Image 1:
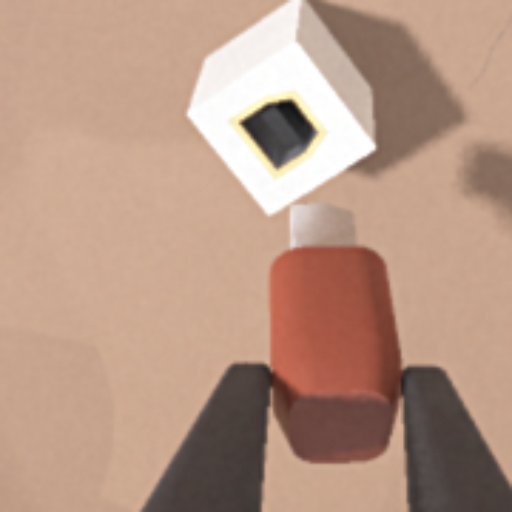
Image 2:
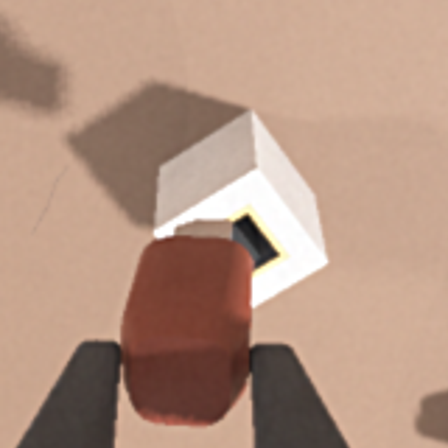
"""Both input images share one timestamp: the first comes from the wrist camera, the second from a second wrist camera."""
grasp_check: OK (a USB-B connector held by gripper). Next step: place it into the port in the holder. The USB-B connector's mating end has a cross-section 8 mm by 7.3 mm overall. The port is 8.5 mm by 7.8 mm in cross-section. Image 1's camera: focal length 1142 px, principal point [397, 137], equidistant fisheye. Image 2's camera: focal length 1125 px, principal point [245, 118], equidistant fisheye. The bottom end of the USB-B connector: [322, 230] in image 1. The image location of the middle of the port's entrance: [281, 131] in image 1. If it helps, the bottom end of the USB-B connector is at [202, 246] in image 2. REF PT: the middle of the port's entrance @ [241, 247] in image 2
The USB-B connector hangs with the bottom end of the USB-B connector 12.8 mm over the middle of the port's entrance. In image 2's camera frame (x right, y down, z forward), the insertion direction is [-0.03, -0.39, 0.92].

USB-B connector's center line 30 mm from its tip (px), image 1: [338, 401]
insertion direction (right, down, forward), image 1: [-0.04, -0.40, 0.91]
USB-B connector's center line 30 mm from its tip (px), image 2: [183, 363]
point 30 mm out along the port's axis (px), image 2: [249, 376]
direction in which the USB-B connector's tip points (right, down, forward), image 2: [0.03, -0.29, 0.96]
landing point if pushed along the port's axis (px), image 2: [202, 199]
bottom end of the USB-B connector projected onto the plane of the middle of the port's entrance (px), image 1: [323, 183]
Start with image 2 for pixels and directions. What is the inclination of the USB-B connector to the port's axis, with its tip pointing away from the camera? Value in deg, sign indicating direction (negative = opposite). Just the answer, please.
7
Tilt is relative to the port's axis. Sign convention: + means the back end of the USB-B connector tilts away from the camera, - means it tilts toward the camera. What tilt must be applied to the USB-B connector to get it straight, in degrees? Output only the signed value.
+7
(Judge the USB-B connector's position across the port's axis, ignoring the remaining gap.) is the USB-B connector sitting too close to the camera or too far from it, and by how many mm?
too close to the camera, 8 mm
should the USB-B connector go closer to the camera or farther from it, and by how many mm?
farther from the camera, 8 mm
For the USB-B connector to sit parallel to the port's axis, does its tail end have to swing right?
yes
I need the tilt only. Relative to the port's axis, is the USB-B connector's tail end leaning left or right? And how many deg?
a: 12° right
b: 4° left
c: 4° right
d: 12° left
b
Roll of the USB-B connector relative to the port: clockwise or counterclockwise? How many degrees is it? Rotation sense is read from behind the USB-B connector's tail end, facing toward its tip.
clockwise, 36°
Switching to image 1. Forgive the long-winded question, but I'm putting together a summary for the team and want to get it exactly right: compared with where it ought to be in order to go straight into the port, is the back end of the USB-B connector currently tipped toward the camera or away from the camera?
Away
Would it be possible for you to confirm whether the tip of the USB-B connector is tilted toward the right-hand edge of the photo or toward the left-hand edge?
It is tilted toward the left-hand edge.
